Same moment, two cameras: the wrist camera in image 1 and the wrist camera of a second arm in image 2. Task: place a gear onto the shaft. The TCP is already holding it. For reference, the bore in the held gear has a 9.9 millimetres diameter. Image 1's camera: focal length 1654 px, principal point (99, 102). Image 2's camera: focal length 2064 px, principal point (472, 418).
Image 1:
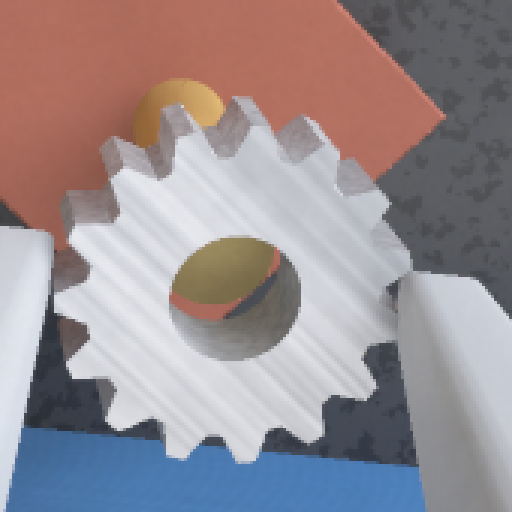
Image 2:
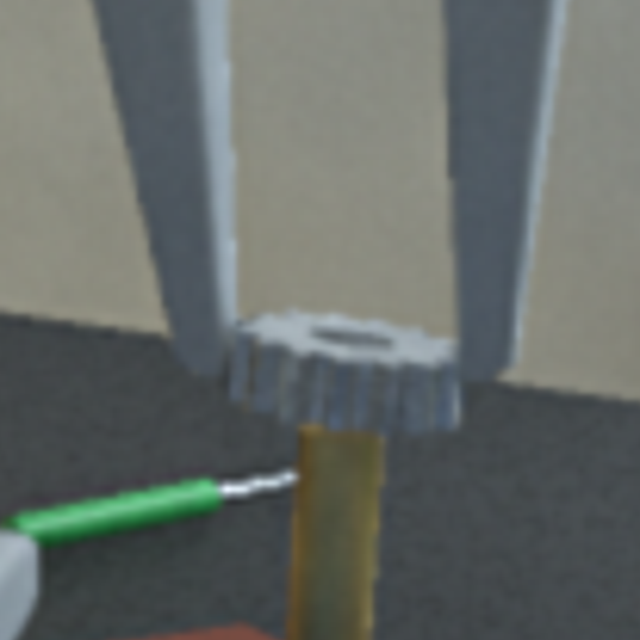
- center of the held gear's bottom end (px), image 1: (217, 261)
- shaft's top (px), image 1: (214, 247)
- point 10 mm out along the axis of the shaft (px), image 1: (226, 291)
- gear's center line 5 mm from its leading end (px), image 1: (228, 285)
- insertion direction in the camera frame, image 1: [-0.02, -0.24, 0.97]
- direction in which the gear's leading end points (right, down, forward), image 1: [-0.10, -0.27, 0.96]
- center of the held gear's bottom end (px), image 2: (342, 405)
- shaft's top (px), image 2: (341, 430)
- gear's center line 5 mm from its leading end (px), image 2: (348, 362)
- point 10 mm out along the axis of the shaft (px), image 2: (346, 344)
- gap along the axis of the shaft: 3.0 mm
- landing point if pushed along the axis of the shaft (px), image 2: (341, 430)
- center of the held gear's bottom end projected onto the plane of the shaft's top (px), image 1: (214, 249)
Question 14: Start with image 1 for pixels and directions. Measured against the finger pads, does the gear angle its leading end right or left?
left
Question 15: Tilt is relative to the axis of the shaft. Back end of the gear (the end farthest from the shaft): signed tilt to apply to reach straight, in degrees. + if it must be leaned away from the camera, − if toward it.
-2.7°
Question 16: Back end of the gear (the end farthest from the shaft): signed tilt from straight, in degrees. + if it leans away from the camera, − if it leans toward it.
2.7°
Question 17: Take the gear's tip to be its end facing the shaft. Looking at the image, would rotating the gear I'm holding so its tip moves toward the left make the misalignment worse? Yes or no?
Yes
